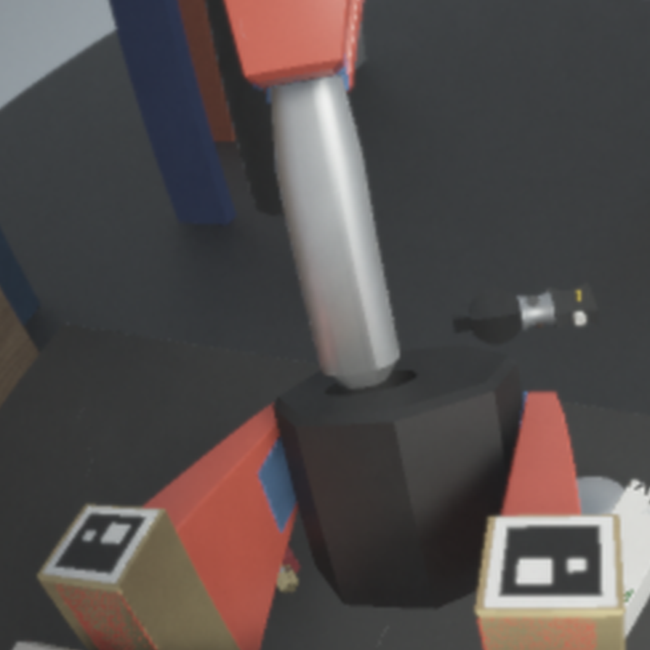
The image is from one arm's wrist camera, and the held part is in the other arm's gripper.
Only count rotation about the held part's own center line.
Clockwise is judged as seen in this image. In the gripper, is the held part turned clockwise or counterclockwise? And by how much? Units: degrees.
8° clockwise
